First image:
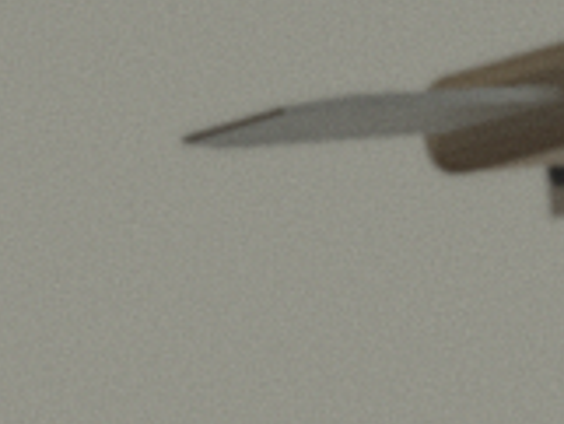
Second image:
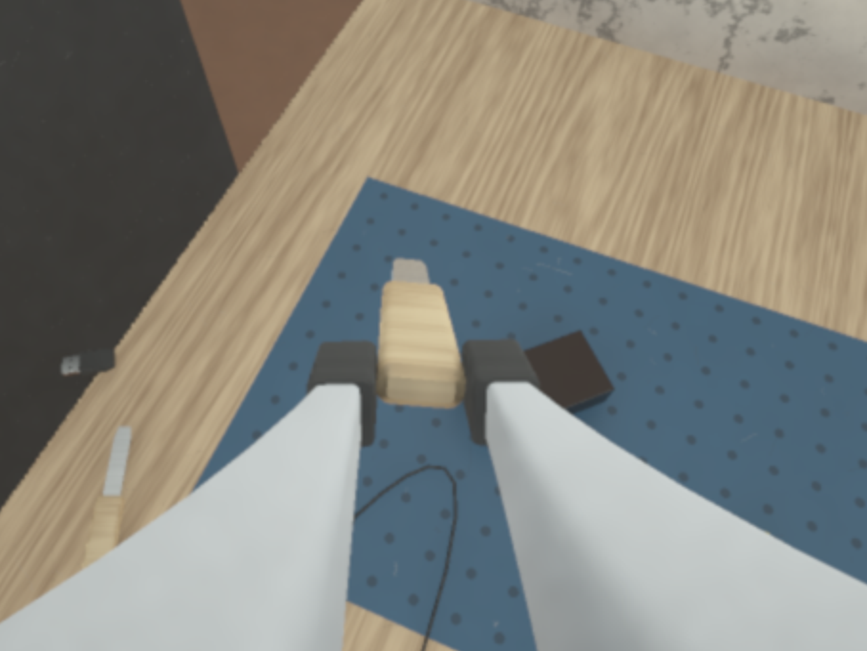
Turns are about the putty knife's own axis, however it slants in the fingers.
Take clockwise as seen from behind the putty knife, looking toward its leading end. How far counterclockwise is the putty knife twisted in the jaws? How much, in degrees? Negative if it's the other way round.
-6.0
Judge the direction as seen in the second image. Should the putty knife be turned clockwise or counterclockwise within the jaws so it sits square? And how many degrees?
counterclockwise, 6.0 degrees
